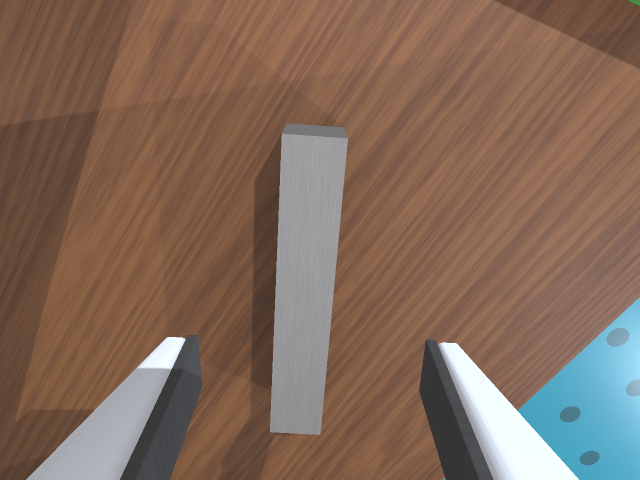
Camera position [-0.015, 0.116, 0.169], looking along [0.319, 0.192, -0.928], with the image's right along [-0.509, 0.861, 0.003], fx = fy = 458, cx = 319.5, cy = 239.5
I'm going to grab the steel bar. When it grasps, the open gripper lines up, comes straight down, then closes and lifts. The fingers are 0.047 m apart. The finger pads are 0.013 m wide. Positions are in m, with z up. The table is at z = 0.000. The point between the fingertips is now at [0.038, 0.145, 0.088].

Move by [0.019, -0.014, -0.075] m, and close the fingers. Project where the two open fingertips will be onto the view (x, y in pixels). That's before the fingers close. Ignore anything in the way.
[193, 257] and [319, 259]

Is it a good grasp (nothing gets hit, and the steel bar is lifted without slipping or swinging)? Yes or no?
No
